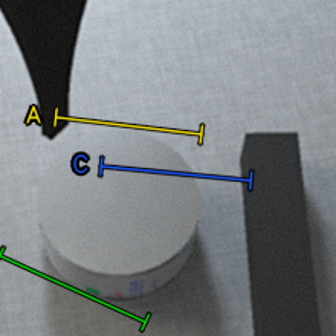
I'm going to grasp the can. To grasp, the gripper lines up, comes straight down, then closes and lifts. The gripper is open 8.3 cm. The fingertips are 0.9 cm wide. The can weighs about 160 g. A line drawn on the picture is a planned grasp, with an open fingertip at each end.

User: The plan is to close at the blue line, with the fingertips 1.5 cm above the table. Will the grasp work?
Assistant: No.
